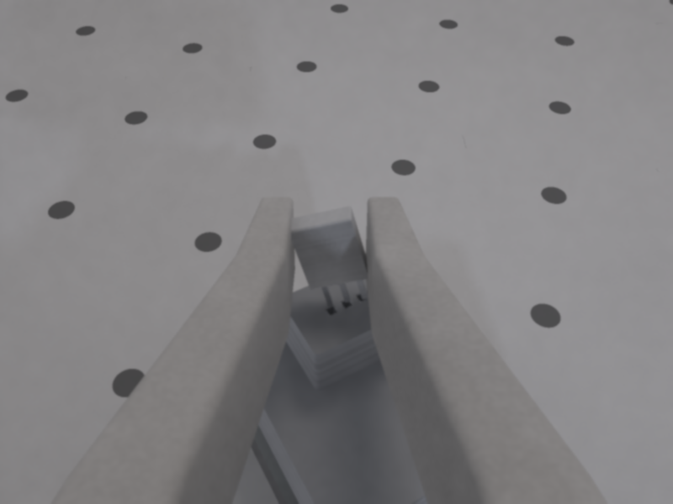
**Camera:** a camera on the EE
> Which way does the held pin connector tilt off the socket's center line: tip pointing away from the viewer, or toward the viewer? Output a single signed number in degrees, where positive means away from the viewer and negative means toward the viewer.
-10
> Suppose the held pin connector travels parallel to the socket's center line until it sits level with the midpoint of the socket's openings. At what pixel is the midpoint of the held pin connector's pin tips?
[347, 304]
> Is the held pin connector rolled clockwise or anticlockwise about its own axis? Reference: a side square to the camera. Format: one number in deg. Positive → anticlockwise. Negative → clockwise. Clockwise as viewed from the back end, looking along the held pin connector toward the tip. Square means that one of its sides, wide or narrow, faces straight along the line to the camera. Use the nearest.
-13
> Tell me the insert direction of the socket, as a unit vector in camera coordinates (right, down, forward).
[-0.01, 0.66, 0.75]
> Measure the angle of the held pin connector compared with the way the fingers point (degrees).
81 deg
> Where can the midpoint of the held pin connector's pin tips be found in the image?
[347, 300]
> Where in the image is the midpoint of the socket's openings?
[346, 303]
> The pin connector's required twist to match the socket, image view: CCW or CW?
CCW
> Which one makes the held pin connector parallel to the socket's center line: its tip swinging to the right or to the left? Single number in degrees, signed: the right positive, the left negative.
-16
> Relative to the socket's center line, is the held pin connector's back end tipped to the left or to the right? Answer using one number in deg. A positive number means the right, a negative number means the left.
-16
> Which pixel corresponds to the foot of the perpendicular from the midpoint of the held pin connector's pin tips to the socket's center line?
[347, 299]
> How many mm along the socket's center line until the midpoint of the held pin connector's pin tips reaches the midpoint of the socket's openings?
1.3 mm
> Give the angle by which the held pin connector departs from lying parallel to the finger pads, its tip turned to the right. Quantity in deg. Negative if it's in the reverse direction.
+15
